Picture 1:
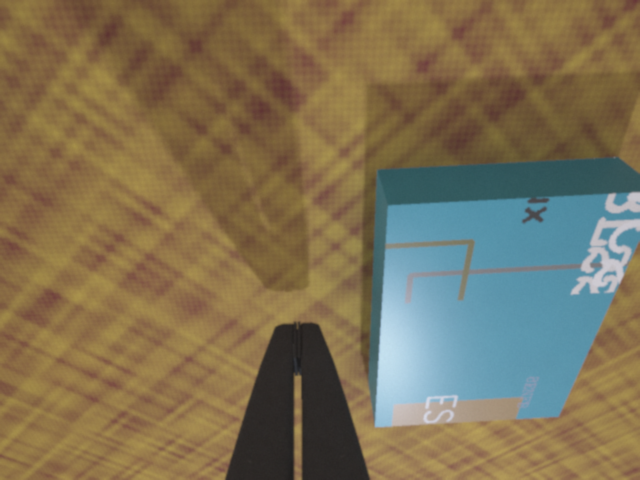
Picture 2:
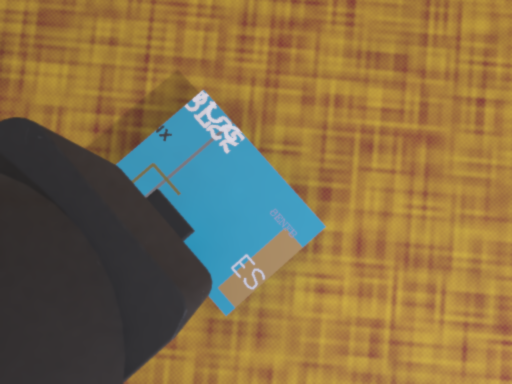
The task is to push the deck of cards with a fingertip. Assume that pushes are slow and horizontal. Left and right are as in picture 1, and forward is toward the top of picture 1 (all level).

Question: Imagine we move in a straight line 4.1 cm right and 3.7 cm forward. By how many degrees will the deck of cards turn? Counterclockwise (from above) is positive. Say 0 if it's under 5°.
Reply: -27

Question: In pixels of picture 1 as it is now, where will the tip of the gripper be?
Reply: (447, 230)

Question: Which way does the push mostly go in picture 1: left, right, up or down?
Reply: right

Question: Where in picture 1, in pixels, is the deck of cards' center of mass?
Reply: (480, 310)

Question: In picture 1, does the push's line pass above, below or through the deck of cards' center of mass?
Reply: Above it

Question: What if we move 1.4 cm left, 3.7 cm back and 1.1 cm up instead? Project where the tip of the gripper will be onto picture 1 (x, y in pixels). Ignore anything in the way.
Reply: (260, 431)

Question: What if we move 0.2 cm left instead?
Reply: (292, 330)

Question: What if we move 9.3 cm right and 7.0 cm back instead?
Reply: (528, 442)

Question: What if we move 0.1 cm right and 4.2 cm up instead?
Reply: (304, 461)
